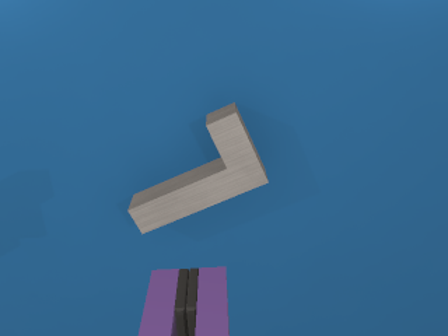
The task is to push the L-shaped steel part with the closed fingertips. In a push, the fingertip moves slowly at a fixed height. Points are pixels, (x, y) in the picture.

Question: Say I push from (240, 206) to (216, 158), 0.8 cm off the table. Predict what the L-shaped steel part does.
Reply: It slides, and turns counterclockwise by about 30° (seen from above).
